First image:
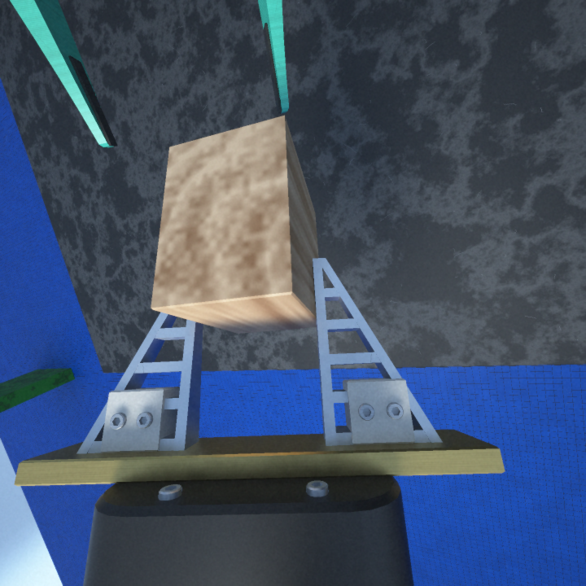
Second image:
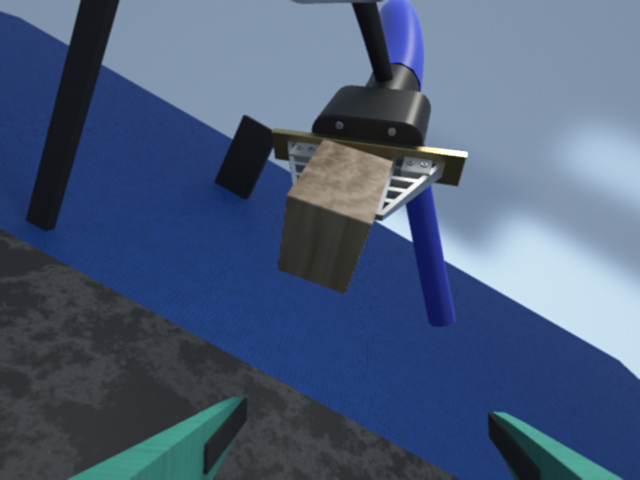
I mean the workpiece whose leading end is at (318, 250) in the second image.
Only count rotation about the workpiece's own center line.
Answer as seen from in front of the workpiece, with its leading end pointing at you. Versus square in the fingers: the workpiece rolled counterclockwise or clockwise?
Clockwise
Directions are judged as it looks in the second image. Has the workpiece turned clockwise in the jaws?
Yes
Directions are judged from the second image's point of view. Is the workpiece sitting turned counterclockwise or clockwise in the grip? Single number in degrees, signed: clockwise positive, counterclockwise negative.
11
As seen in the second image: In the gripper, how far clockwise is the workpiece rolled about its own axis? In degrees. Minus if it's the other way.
11
